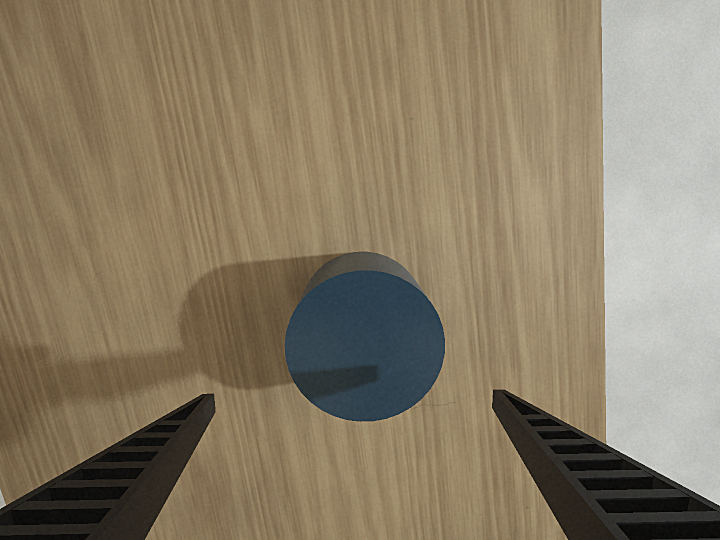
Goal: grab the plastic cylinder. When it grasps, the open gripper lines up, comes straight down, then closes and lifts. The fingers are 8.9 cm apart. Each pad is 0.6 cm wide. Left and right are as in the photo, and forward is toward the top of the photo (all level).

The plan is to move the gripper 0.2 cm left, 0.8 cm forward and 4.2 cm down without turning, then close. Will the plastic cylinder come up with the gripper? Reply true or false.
true

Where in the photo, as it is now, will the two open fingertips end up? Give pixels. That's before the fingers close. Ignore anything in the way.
(244, 333) and (455, 330)

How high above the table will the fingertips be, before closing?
3.8 cm
